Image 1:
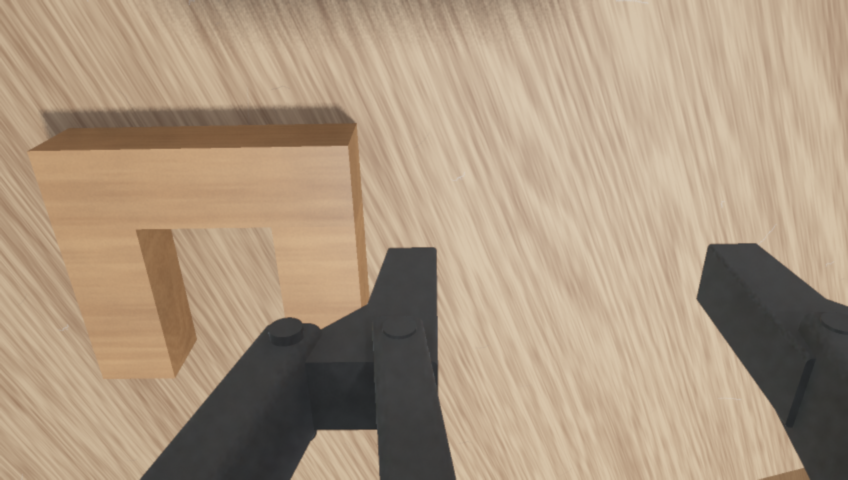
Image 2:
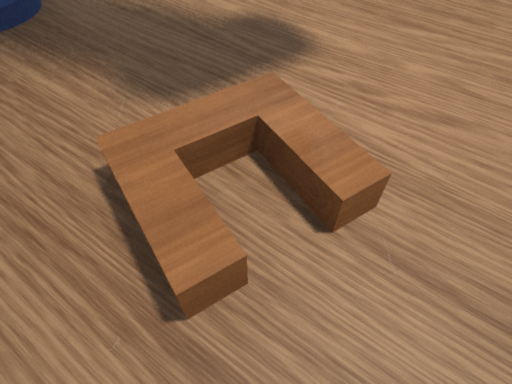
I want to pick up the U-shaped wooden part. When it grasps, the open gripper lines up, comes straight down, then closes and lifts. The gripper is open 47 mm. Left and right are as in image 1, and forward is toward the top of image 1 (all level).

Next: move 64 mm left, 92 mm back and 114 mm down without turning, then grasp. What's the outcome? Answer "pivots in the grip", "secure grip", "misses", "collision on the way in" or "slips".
secure grip
